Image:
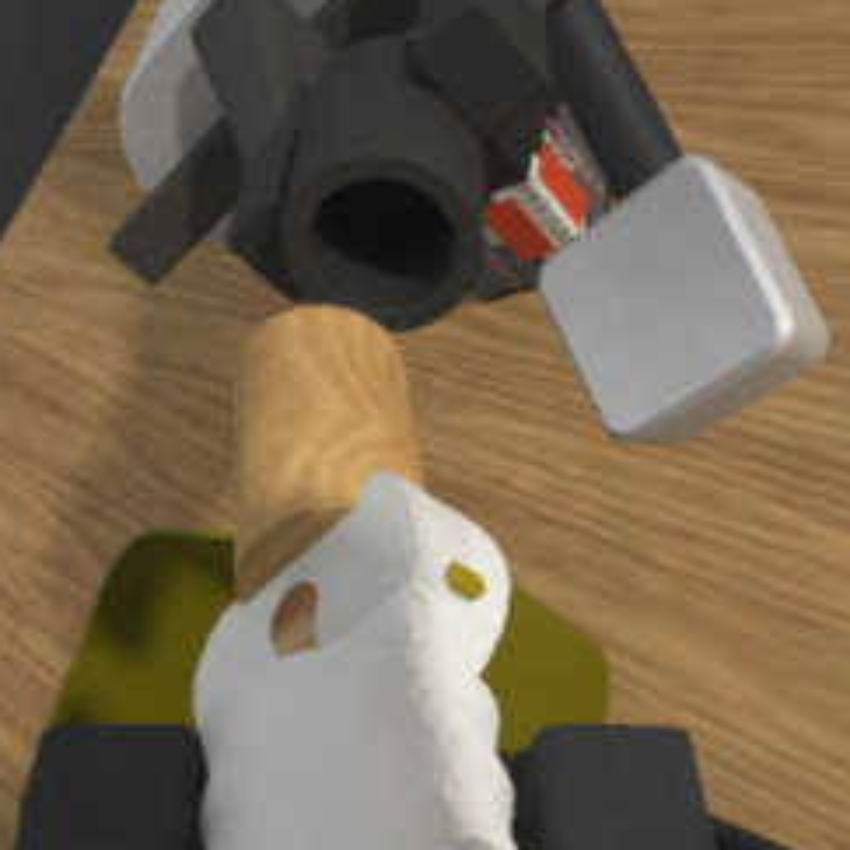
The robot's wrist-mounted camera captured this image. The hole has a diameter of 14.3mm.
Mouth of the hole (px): [381, 249]
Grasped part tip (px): [319, 376]
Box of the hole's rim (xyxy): [308, 180, 454, 312]
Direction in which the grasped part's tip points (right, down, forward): [-0.09, -0.77, 0.63]
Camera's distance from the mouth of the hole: 11.3 cm
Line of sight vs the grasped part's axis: 37°
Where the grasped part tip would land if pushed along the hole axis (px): [347, 198]
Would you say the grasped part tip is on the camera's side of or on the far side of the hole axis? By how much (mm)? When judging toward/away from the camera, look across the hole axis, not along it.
Camera's side, 4.7 mm
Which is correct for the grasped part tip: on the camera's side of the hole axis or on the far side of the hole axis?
Camera's side
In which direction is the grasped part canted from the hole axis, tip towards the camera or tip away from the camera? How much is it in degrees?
Away, 2°
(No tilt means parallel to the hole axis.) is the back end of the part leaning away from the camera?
no
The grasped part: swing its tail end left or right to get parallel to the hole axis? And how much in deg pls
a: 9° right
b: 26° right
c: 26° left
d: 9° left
d
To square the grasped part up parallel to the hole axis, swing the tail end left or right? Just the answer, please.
Left
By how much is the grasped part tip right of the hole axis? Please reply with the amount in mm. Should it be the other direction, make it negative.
-3.8
